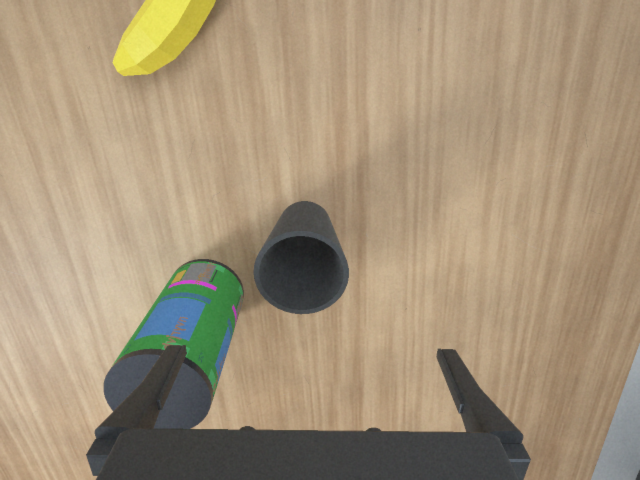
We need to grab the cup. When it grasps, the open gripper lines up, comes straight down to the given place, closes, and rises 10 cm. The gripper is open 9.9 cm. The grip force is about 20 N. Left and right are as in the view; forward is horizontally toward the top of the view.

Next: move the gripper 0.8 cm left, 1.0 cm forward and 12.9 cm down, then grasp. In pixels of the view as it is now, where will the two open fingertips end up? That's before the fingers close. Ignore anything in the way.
(229, 210) and (375, 213)

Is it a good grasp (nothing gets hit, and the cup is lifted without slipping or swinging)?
No.

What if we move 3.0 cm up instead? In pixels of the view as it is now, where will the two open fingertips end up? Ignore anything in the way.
(158, 410) and (461, 413)

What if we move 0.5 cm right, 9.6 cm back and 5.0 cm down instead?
(242, 419) and (404, 421)

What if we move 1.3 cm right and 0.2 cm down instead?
(220, 344) and (466, 348)

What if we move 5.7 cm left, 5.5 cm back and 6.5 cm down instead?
(136, 350) and (302, 352)

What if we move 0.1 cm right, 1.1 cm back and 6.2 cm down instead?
(224, 289) and (404, 292)

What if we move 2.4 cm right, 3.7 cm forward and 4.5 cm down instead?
(257, 219) and (472, 223)

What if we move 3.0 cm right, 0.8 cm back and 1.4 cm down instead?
(267, 340) and (493, 343)

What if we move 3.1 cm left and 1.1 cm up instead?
(93, 368) and (361, 372)
